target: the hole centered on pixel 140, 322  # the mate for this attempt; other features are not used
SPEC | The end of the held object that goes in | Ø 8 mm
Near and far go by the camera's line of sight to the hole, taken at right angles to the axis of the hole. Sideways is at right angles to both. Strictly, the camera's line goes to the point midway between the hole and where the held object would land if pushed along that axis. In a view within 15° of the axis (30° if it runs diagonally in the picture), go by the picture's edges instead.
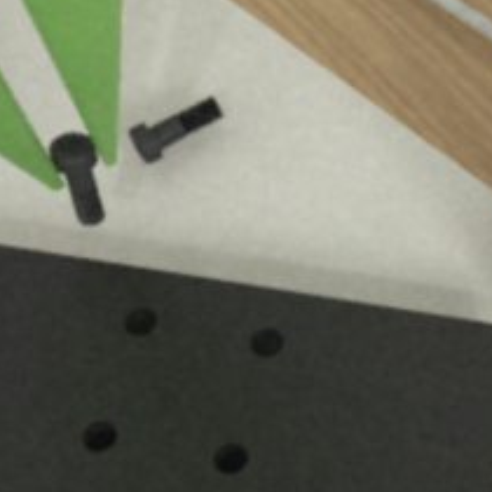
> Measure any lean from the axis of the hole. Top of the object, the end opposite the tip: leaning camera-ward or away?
Away
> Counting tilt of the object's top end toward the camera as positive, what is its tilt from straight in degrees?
-5°
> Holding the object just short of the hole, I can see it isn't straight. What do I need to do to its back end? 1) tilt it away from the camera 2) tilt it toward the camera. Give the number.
2
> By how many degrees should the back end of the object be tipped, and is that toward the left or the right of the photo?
7°, toward the left.
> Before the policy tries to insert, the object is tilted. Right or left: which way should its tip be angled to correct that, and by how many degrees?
Right, 7 degrees
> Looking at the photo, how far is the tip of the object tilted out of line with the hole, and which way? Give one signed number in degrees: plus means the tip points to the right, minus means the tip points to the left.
-7°
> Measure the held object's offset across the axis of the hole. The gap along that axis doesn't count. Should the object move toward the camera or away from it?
toward
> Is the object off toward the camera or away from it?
away
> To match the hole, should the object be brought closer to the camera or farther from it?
Closer
